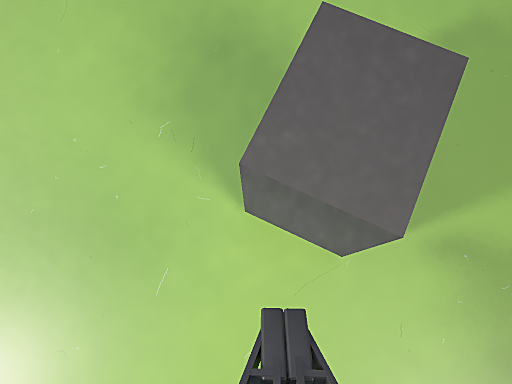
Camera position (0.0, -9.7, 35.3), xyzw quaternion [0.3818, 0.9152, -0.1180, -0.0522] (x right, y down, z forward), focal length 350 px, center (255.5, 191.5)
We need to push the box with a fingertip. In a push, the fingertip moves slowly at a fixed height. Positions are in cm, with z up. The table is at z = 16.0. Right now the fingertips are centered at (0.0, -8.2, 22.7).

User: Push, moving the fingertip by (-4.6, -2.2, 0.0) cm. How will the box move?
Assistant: It slides along with almost no turn.

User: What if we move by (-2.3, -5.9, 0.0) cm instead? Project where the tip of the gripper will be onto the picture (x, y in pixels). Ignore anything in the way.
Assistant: (212, 155)

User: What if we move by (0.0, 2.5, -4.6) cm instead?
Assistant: (314, 348)

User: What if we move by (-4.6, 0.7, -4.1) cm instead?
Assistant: (352, 247)

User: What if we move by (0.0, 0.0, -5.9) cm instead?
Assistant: (273, 306)

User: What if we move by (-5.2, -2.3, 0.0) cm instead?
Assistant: (333, 168)

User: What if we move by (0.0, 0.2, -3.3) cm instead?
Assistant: (280, 313)

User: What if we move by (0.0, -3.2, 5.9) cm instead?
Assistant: (184, 218)
